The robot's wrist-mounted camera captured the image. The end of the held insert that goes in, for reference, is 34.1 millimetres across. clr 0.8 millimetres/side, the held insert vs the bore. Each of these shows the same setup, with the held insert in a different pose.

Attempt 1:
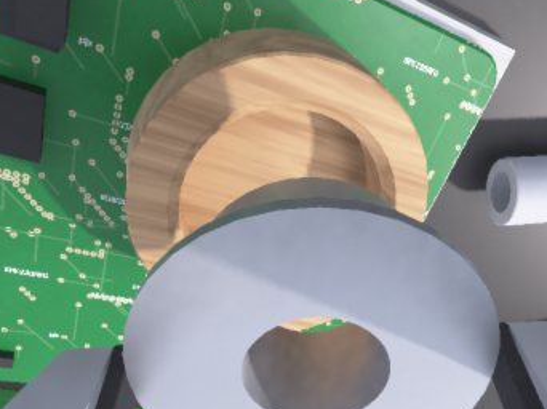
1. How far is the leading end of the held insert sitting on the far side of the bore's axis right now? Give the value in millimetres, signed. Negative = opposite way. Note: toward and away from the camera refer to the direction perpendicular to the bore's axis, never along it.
0

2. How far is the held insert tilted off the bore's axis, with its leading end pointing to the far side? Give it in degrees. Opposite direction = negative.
3

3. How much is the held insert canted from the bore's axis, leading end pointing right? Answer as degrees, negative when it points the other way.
10
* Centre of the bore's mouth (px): (287, 219)
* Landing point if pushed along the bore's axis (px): (287, 221)

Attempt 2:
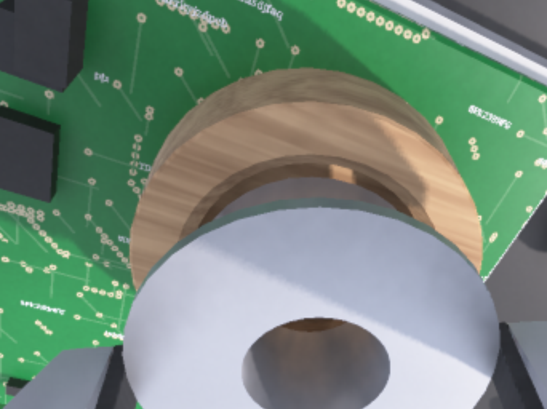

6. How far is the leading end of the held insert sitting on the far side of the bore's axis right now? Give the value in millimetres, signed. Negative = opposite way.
0

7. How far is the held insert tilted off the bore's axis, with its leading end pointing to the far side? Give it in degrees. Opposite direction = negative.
0

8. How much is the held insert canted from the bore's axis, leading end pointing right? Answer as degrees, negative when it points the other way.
0

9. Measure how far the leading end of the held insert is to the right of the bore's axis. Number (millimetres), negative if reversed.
0
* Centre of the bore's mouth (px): (311, 283)
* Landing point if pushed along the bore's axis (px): (311, 283)

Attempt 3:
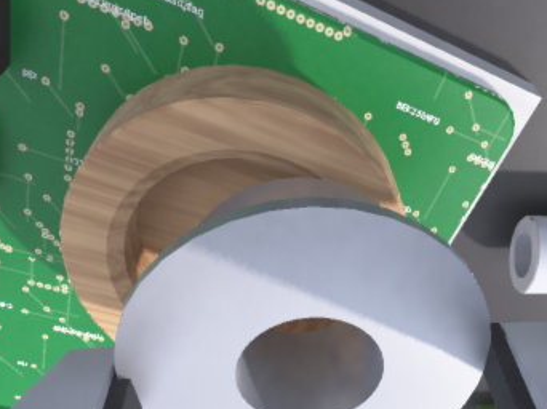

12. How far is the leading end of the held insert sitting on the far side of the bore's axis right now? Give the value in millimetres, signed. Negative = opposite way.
-1

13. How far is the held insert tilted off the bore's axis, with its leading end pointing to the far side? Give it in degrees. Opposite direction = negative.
0

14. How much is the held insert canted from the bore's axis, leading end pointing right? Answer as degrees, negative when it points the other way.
-3

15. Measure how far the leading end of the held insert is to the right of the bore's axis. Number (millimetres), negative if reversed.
8
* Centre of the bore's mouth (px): (244, 277)
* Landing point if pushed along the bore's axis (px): (299, 274)

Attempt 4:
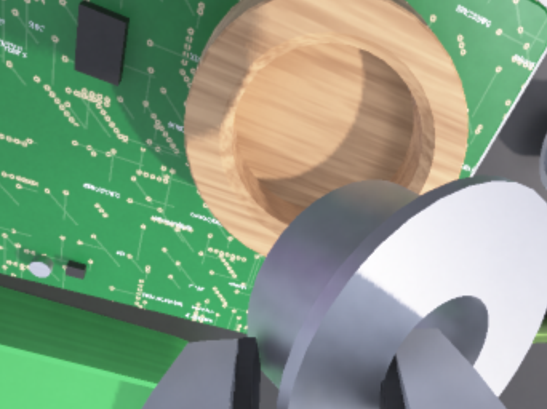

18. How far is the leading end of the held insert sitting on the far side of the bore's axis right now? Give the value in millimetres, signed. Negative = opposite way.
6

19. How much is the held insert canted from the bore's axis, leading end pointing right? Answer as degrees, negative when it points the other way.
-33
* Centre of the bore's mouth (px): (328, 154)
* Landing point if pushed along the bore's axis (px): (333, 185)

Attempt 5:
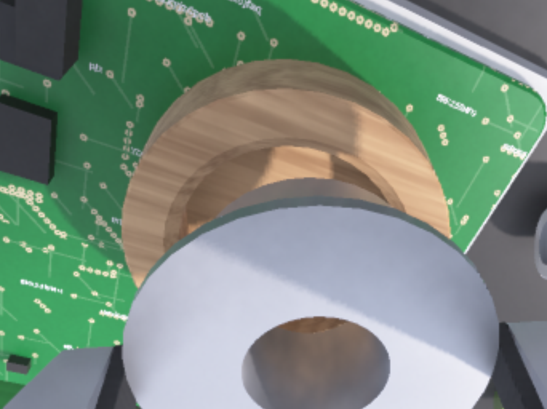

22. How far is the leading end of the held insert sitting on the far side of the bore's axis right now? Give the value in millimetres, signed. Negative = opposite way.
-1

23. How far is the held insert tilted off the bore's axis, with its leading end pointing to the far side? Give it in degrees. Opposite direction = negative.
1

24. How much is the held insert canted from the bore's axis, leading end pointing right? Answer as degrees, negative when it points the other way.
-1

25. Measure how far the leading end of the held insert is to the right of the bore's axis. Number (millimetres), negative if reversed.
3
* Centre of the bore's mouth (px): (291, 260)
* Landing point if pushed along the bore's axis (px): (308, 255)

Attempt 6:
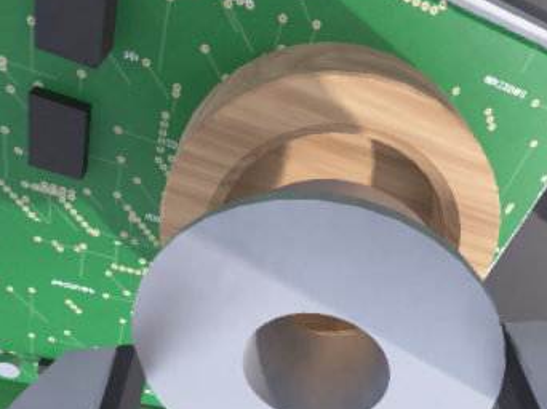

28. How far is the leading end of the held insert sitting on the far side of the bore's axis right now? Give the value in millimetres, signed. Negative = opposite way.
2

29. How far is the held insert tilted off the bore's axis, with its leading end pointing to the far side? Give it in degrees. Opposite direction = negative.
3

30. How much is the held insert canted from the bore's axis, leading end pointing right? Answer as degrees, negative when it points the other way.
10

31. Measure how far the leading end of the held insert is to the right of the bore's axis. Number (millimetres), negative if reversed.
-1
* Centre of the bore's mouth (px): (333, 253)
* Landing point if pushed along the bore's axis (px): (329, 266)

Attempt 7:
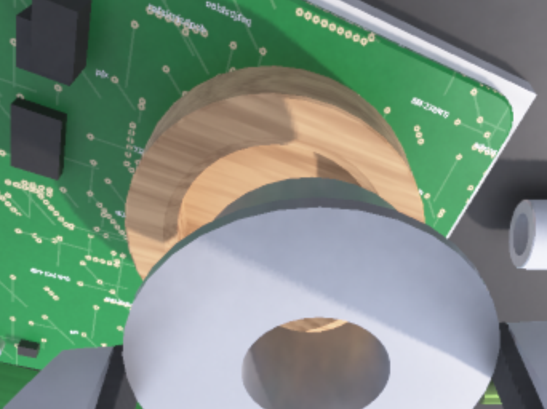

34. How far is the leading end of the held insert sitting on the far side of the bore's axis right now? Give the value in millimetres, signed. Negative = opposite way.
-5

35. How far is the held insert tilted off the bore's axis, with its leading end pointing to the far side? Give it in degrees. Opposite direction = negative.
0

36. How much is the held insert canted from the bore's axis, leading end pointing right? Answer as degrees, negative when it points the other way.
0

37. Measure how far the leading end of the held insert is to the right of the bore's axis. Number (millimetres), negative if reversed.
5
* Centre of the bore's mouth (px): (279, 249)
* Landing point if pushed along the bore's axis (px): (307, 226)
